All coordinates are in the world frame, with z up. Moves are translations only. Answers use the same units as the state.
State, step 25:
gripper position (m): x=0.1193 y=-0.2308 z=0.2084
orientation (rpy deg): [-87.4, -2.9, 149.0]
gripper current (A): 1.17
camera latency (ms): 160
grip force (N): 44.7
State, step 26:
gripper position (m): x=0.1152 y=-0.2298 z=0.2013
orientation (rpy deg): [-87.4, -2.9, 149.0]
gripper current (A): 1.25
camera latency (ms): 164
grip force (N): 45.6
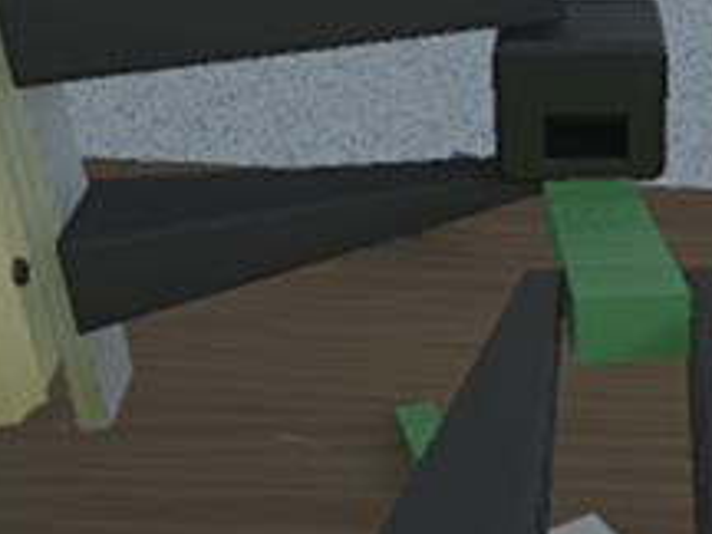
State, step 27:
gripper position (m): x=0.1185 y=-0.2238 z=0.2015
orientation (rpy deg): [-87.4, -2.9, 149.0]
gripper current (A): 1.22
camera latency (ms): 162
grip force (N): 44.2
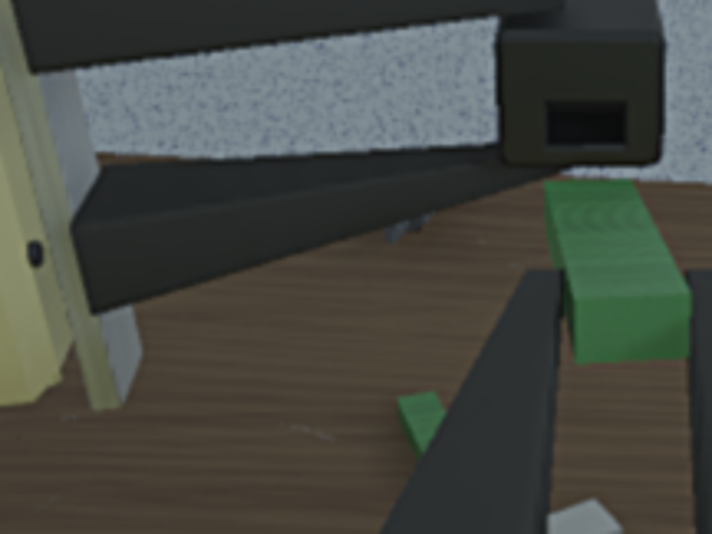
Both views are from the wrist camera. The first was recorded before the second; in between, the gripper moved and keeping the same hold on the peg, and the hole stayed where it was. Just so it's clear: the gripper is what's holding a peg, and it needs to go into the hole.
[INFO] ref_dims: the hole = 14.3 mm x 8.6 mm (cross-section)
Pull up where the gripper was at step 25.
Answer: x=0.1193 y=-0.2308 z=0.2084
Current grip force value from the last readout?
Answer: 44.2 N
